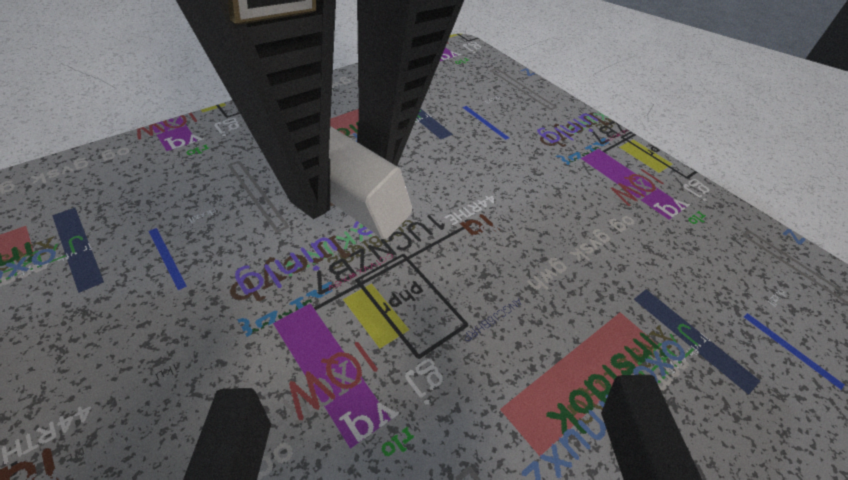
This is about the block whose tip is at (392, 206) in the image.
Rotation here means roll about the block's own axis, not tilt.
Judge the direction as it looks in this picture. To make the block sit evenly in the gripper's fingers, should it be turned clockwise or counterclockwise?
clockwise
